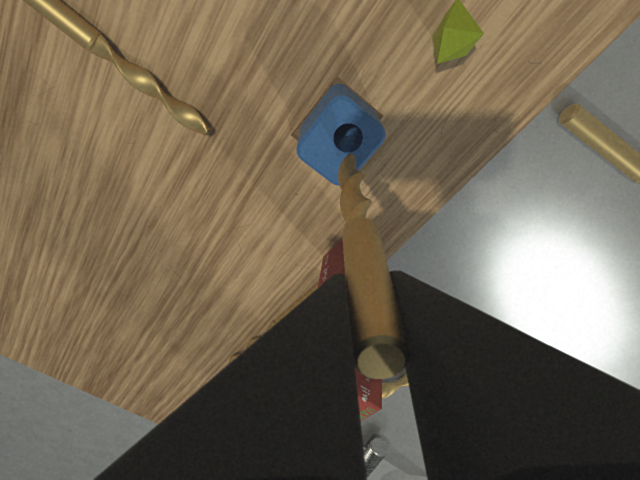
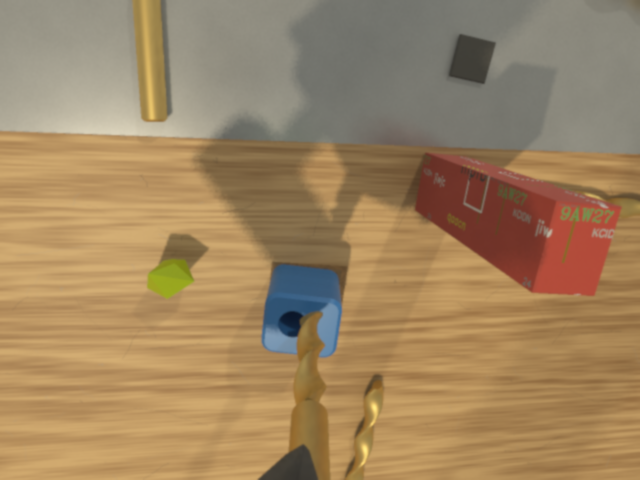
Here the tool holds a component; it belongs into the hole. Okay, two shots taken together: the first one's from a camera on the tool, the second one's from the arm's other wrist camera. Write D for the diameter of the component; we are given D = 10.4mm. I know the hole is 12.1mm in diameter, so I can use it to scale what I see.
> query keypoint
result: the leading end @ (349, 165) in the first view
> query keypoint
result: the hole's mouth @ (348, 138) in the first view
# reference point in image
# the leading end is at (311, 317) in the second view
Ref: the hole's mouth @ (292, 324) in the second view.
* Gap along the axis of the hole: 5.6 mm
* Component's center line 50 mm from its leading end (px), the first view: (357, 215)
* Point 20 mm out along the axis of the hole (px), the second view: (290, 348)
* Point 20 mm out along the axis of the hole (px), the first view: (350, 151)
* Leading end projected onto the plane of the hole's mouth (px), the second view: (311, 312)
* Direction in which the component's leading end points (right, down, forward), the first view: [0.01, -0.46, 0.89]
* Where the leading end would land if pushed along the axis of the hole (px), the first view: (349, 161)
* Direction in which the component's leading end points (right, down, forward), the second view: [0.00, -0.29, 0.96]

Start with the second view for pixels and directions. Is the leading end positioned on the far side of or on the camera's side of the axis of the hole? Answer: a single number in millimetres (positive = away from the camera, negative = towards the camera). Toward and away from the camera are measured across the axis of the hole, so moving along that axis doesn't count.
-6.1

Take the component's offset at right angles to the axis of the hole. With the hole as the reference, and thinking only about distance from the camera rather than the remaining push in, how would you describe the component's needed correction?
Further from the camera
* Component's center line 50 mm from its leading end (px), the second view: (310, 389)
